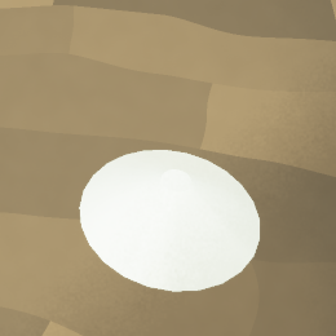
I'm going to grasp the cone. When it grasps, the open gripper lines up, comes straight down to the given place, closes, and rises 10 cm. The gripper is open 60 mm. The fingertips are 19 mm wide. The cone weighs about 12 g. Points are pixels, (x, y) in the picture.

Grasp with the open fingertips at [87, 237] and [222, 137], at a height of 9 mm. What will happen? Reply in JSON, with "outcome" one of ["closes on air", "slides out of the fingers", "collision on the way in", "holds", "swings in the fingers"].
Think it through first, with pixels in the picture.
Way in: clear.
The fingers overlap it by 6 mm from their tips.
They meet a corner or a slope.
That's too steep for friction to hold.
Answer: {"outcome": "slides out of the fingers"}
